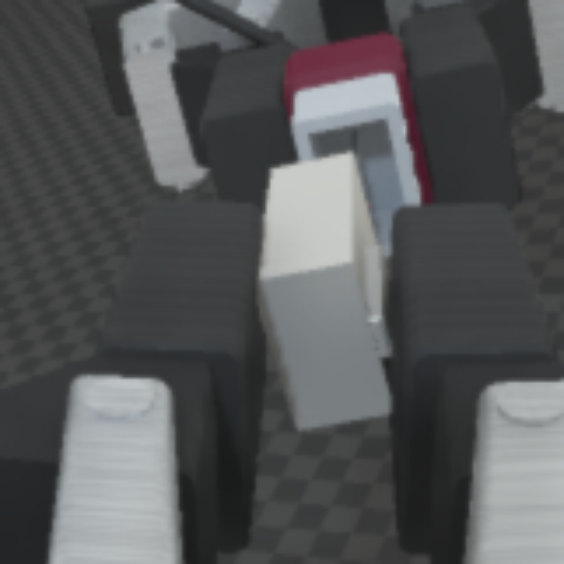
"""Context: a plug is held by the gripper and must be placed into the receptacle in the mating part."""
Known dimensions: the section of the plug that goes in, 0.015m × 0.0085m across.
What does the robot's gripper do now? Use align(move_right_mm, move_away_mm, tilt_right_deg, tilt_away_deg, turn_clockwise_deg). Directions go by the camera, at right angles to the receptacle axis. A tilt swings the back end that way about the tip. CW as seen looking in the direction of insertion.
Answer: align(3.5, 0.8, 1, -3, 1)

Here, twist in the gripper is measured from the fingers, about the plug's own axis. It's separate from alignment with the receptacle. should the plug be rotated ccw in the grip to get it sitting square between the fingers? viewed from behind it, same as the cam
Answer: no

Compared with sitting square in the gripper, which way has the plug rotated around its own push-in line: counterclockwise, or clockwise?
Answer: It has rotated counterclockwise, by 14 degrees.

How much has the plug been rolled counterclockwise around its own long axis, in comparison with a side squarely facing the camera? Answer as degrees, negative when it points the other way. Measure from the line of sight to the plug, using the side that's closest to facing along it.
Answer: +16
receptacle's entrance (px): [361, 187]
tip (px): [329, 221]
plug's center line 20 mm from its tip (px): [325, 325]
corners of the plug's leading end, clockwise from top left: [272, 167], [352, 150], [385, 272], [308, 288]
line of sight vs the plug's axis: 28°
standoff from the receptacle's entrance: 10.4 mm
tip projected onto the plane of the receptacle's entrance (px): [330, 182]
